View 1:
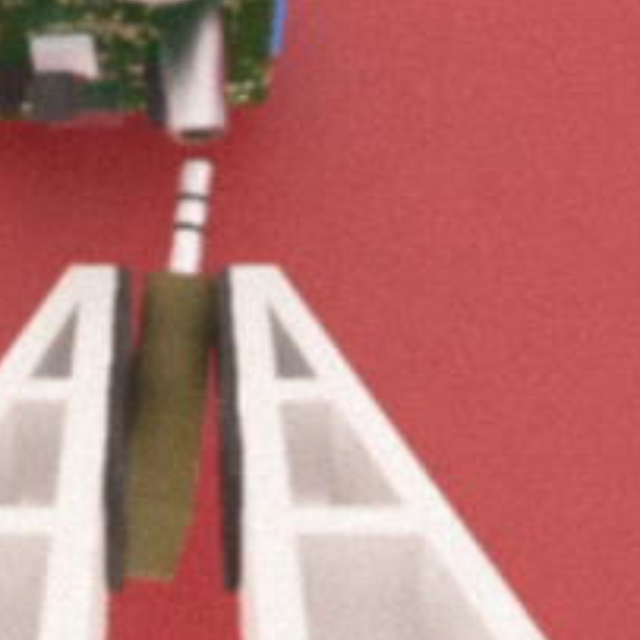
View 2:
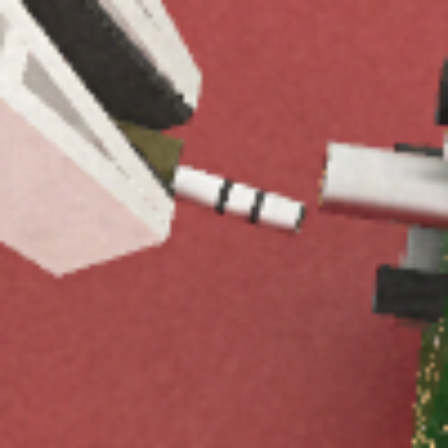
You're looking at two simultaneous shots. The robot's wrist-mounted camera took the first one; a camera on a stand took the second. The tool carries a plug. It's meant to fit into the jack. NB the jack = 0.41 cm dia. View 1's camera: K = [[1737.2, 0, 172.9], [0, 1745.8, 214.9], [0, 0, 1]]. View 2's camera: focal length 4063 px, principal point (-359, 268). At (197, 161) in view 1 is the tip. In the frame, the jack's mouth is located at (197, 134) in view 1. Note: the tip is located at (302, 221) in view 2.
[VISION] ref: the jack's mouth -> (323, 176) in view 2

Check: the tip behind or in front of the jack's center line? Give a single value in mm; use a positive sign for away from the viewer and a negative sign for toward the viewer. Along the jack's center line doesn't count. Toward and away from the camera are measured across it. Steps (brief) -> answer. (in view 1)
View 1: tip at (197, 161), jack at (197, 134)
View 2: tip at (302, 221), jack at (323, 176)
Let g be the gap along the axis, d the offset away from view 1's camera, and s the offset to the right in view 1
s ≈ -0.2 mm
In view 1 it looks 3.1 mm out along the axis: 0.96 g + 0.29 d = 3.1
In view 2 it looks 4.7 mm across the axis (down is positive): 0.69 d + 0.73 s = 4.7
Solving: g = 1.1 mm, d = 7.0 mm
Answer: +7.0
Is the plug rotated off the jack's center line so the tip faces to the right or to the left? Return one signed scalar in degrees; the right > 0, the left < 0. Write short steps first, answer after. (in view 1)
Tip at (197, 161)
30 mm back along its center line: (164, 421)
If it were straight, that would be at (214, 423)
The difference has a component of 50.1 px to the left
At about 9.05 px/mm, that's 50.1 / 9.05 = 5.5 mm
Its tail end leans asin(5.5 / 30) = 11° that way, so its tip points to the right
Answer: +11
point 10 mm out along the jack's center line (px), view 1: (203, 222)
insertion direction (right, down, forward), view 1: [-0.06, -0.97, 0.24]
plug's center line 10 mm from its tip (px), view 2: (207, 191)
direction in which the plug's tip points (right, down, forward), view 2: [0.93, 0.30, -0.21]
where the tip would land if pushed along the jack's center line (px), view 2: (313, 222)
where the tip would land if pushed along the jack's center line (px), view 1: (197, 152)
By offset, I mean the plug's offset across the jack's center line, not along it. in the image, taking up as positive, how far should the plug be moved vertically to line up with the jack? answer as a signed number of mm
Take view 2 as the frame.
+4.7 mm
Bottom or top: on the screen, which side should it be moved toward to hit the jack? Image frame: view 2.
top
